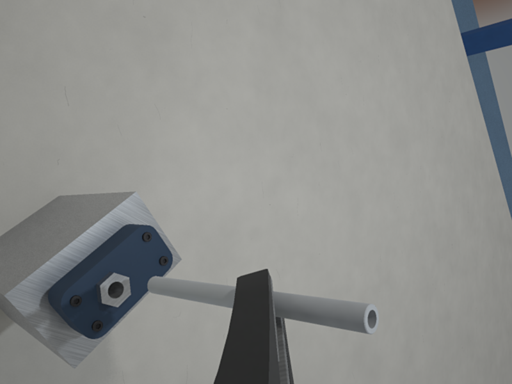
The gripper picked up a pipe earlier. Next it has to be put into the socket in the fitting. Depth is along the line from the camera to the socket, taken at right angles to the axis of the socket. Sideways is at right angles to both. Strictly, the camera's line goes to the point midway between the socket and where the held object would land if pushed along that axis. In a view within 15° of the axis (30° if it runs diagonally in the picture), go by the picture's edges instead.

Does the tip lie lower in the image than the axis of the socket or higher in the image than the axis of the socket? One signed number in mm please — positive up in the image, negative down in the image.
6.1
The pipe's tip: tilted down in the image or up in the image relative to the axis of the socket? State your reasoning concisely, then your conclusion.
Tip at (154, 284)
50 mm back along its center line: (245, 299)
If it were straight, that would be at (244, 309)
The difference has a component of 9.9 px up in the image
At about 3.54 px/mm, that's 9.9 / 3.54 = 2.8 mm
Its tail end leans asin(2.8 / 50) = 3° that way, so its tip points down in the image
Final answer: down
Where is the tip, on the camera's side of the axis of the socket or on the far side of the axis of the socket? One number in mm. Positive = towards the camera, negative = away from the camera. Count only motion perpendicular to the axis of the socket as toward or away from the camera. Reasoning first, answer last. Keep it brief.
Tip at (154, 284), socket at (115, 290)
Gap along the axis ≈ 16.7 mm
Pushed straight in, it lands at (133, 279)
Its miss has a component of 12.9 px away from the camera
Scale that way ≈ 2.21 px/mm
Offset = 12.9 / 2.21 = 5.8 mm
Final answer: -5.8
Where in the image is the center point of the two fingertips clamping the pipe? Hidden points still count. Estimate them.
(260, 294)
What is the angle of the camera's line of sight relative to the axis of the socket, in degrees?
28°
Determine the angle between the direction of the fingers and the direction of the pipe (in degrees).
50°
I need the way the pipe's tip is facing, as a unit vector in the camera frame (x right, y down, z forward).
[-0.71, 0.09, 0.70]
